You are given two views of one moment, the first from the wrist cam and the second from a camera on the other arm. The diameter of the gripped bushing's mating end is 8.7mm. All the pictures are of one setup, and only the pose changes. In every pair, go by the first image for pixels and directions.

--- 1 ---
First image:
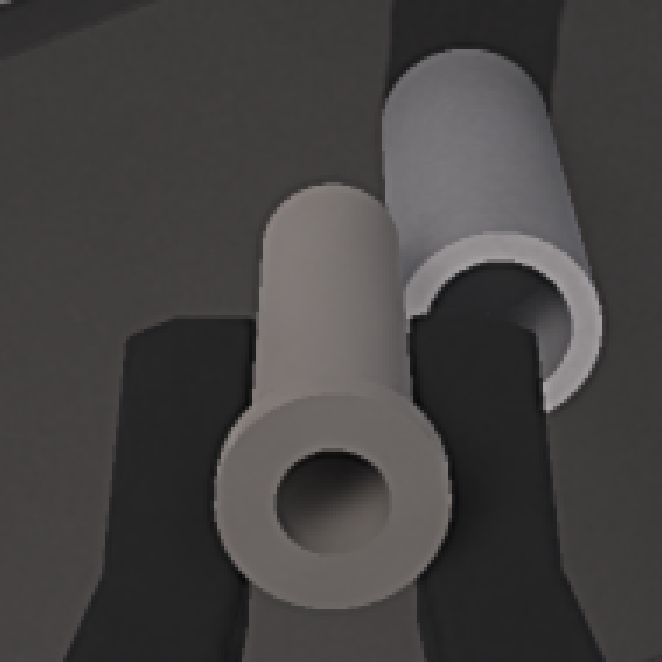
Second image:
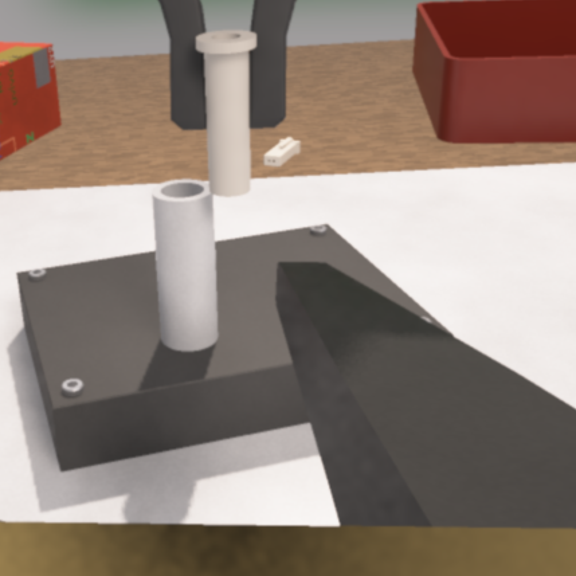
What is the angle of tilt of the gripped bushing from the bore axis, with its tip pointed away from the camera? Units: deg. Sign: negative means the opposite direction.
0

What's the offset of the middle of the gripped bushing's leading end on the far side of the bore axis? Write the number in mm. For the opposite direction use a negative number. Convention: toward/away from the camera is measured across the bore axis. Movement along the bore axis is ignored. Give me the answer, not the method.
-7.8

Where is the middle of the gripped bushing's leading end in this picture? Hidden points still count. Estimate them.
(331, 248)

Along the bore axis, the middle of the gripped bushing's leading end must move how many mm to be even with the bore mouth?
2.6 mm

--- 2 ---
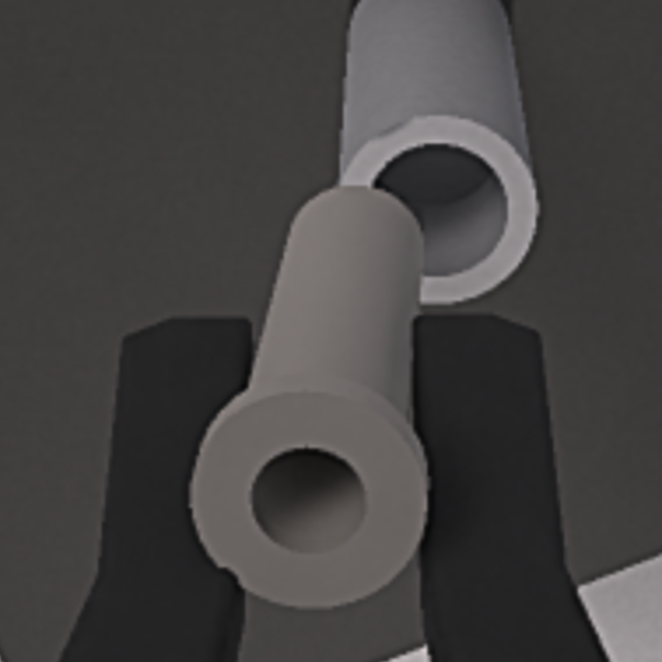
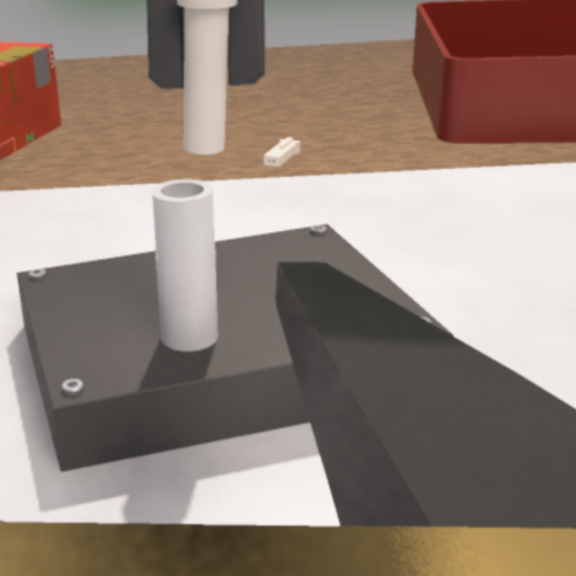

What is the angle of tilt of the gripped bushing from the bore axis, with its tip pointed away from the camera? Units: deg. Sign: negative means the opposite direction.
1

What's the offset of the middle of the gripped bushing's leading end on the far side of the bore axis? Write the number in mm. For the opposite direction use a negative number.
-1.5

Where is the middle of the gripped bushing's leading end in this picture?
(356, 249)

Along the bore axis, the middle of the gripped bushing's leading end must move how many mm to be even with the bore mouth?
10.1 mm
